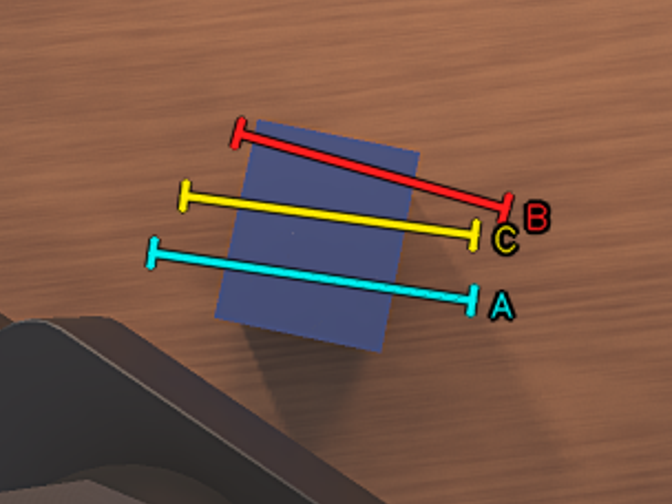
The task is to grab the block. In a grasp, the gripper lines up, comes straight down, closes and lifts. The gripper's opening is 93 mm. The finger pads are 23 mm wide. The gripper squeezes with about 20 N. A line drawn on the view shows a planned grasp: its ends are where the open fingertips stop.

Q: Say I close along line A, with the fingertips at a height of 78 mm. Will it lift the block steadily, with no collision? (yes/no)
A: no
